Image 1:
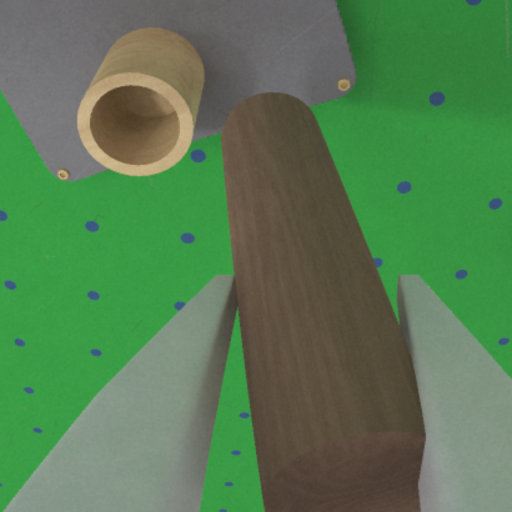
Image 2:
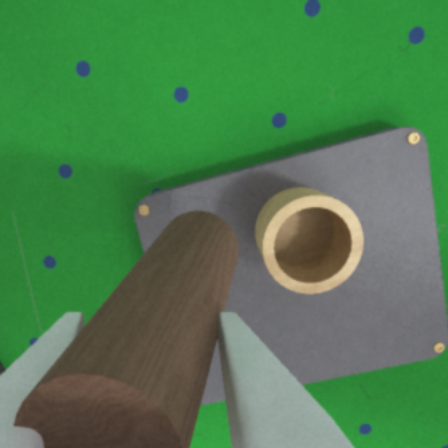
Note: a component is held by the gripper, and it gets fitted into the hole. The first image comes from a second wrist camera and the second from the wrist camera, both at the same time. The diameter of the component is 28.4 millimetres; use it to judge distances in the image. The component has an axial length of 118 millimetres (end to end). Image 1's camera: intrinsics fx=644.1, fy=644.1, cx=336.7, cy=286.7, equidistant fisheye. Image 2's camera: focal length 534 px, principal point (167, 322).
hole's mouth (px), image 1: (134, 126)
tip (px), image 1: (270, 137)
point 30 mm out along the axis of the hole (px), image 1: (115, 181)
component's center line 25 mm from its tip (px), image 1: (280, 179)
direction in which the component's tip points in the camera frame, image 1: [-0.19, -0.62, 0.76]
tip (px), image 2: (198, 250)
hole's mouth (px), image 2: (312, 246)
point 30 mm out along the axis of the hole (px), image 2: (329, 263)
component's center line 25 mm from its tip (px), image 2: (187, 272)
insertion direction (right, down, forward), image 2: [0.08, -0.32, 0.94]
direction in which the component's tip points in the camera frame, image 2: [0.19, -0.40, 0.90]
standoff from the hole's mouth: 1.3 cm
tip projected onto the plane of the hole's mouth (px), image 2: (199, 243)
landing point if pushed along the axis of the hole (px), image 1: (270, 116)
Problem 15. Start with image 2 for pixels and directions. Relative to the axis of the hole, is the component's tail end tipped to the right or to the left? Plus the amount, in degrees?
6° left
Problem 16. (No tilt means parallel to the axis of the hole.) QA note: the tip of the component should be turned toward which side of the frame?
Left
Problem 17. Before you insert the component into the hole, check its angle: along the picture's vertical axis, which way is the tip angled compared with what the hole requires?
Up
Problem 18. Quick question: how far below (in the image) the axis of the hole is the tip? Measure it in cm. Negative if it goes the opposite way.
0.0
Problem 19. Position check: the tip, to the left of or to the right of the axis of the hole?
left
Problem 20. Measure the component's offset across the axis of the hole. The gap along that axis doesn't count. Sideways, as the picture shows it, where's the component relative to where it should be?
Too far left
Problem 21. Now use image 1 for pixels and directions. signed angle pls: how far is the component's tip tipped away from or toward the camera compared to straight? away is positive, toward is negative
+7°
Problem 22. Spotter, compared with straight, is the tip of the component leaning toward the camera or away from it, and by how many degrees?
Away from the camera, 7°
